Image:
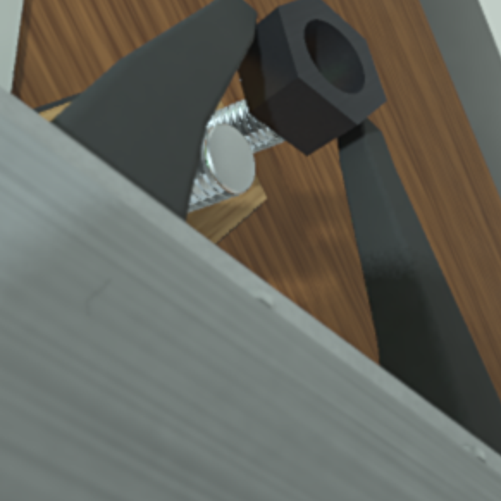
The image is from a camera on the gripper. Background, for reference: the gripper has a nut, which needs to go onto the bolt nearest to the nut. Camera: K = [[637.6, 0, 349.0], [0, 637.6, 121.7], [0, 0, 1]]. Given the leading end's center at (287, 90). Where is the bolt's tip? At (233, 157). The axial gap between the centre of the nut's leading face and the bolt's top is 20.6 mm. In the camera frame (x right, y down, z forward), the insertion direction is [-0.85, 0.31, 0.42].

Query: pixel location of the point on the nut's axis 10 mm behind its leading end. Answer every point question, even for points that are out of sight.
(315, 70)

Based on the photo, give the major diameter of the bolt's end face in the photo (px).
69

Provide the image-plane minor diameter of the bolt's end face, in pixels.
41

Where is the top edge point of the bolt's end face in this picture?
(220, 125)

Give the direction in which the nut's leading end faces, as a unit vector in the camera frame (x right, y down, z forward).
[-0.72, 0.46, 0.52]

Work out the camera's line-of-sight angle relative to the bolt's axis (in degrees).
54.3

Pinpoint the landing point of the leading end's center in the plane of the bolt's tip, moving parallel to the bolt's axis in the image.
(224, 116)

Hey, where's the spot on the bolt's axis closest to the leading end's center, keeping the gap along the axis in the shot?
(297, 133)

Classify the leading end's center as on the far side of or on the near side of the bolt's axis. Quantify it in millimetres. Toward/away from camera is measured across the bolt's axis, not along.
3 mm to the far side

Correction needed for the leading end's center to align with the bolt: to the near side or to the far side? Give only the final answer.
Near side

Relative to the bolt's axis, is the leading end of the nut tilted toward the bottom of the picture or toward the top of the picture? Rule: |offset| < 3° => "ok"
Down

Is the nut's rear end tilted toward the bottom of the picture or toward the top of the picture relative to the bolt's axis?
Up

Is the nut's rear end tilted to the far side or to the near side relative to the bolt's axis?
Near side
